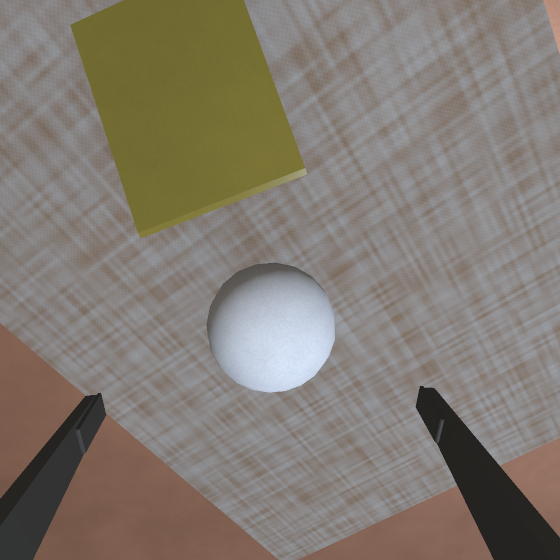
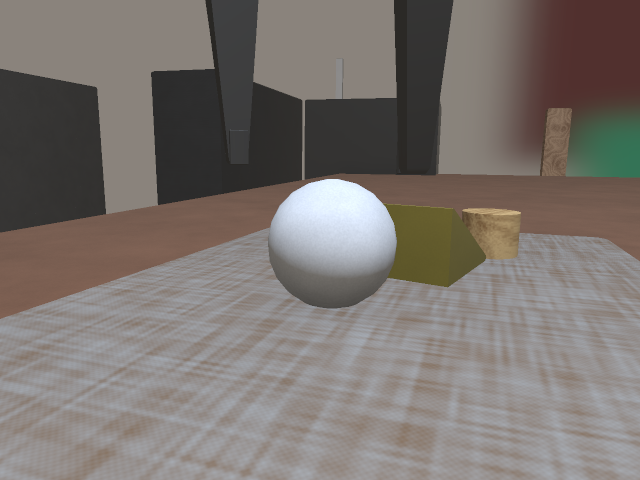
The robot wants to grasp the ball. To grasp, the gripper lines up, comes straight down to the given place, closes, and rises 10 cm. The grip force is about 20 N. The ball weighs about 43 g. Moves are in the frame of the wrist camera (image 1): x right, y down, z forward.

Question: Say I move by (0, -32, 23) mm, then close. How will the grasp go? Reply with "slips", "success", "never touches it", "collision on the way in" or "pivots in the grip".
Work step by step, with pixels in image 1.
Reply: Open fingertips: (132, 303) and (396, 300)
Their height above the table: 23 mm
Way in: clear.
The fingers overlap it by 28 mm from their tips.
Width at the pads: 49 mm
Once gripped, the pads press on it about 10° from head-on.
Weight: about 43 g
Center of mass: (271, 325), 9 mm horizontally from the middle of where it's gripped
The pads can hold that.
Answer: success

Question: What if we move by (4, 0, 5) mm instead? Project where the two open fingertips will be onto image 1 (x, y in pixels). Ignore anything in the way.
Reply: (121, 398) and (421, 391)

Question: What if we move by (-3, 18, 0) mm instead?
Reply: (96, 458) and (409, 449)

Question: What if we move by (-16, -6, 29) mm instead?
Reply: (100, 364) and (353, 359)

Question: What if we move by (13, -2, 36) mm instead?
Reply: (175, 369) and (416, 365)

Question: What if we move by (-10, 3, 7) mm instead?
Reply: (86, 405) and (382, 398)

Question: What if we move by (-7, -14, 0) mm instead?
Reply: (84, 361) and (398, 355)

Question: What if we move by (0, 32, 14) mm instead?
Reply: (122, 476) and (403, 466)
